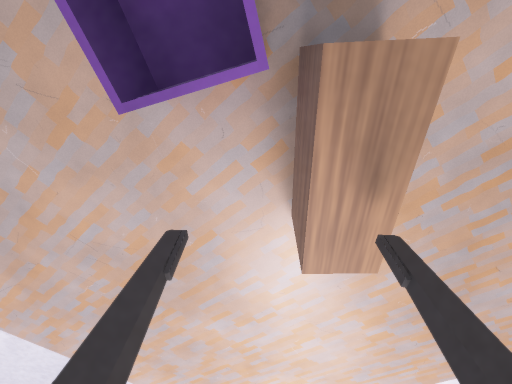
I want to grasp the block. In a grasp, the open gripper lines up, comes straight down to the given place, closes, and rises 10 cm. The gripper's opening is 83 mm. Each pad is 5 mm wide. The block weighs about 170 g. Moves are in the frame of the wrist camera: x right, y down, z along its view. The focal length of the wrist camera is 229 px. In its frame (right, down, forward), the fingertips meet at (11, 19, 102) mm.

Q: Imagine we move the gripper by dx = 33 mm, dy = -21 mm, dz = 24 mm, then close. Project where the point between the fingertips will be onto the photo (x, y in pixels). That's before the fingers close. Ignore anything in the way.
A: (336, 189)

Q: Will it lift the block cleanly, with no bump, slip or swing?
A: Yes

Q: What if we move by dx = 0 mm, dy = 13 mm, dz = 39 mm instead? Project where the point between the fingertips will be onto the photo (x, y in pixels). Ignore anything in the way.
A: (274, 244)

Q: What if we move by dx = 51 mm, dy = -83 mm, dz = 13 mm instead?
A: (381, 64)

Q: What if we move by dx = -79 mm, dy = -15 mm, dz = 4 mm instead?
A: (107, 201)

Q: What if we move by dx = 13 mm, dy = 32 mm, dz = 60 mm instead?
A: (290, 265)

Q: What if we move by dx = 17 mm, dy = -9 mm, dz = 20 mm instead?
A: (308, 210)

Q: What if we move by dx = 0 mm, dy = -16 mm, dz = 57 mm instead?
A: (272, 196)

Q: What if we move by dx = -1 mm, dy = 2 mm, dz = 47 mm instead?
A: (271, 225)

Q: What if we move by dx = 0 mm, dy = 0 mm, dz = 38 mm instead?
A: (274, 223)
